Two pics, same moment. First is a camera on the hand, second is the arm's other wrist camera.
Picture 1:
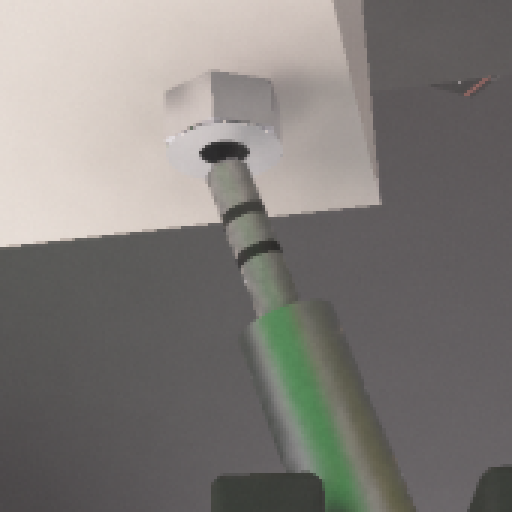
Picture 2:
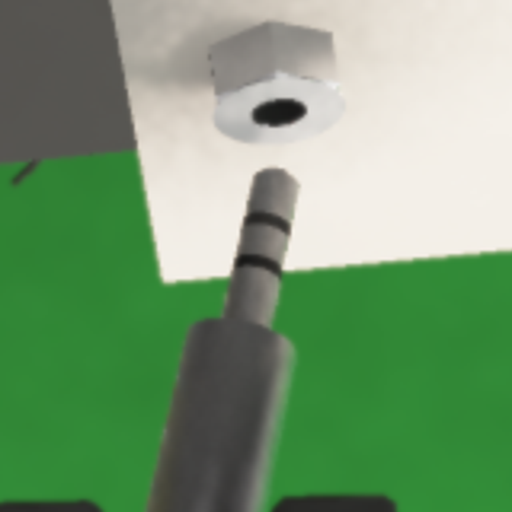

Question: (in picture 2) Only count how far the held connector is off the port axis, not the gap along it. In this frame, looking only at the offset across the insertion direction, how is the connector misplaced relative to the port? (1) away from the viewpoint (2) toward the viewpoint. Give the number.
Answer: 1
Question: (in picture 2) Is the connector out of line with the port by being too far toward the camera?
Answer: No
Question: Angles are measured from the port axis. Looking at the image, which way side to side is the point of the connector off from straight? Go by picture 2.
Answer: Right
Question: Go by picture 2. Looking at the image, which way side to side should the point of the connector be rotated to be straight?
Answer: Left
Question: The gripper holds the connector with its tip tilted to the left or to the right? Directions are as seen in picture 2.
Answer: The tip is tilted to the right.
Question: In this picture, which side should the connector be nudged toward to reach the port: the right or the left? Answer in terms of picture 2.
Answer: It should be nudged toward the right.
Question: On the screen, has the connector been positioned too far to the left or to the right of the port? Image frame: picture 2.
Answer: It has been positioned too far to the left.
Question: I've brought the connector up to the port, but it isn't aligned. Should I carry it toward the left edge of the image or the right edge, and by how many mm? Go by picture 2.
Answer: The right edge, 1 mm
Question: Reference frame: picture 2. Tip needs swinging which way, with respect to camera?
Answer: Toward the camera.
